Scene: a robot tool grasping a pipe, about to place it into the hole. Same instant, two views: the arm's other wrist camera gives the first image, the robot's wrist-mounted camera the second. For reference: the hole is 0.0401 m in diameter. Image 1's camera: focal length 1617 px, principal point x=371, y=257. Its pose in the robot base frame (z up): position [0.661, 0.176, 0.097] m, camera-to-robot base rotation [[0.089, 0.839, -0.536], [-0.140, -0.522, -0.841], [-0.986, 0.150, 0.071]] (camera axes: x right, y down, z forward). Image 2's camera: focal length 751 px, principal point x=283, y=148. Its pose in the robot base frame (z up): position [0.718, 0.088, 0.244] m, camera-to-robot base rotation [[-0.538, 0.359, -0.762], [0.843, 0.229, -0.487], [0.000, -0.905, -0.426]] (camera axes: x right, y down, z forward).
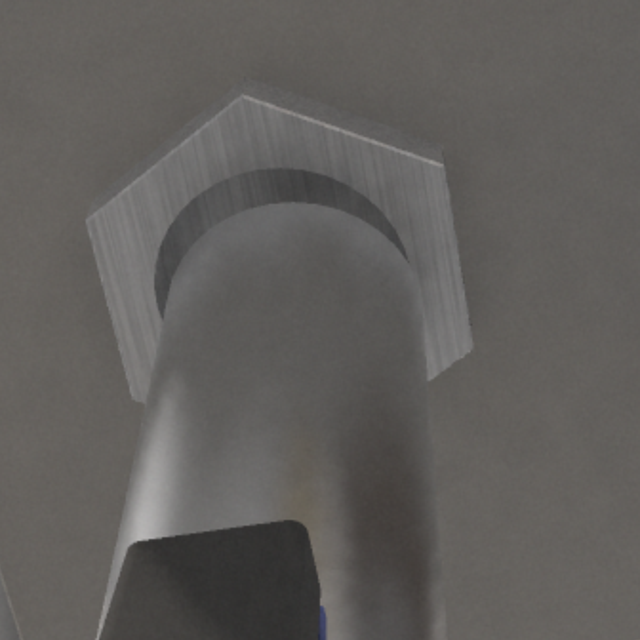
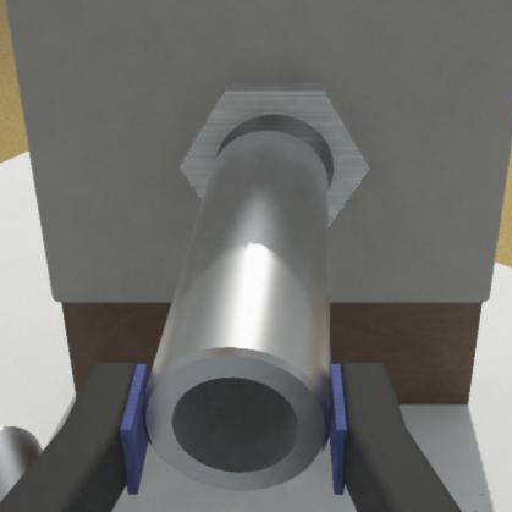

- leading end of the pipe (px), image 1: x=295, y=317
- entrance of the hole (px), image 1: x=282, y=287
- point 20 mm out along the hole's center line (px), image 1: x=276, y=348
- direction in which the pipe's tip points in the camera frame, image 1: [-0.01, -0.47, 0.88]
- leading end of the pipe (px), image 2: x=268, y=184
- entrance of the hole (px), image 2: x=274, y=169
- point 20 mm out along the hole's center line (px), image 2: x=273, y=198
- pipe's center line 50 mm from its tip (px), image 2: x=256, y=272
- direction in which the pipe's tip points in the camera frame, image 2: [0.05, -0.43, 0.90]
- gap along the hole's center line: 7.4 mm
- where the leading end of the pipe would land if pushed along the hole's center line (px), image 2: x=269, y=174
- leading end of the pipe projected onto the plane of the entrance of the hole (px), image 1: x=297, y=295

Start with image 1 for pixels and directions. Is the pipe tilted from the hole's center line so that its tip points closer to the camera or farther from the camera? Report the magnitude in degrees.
closer, 3°

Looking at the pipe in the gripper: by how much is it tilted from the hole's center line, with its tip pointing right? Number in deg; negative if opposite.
-1

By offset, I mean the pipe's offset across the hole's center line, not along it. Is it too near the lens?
No

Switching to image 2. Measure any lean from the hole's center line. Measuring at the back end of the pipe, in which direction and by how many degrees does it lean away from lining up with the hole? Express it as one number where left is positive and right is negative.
+3°
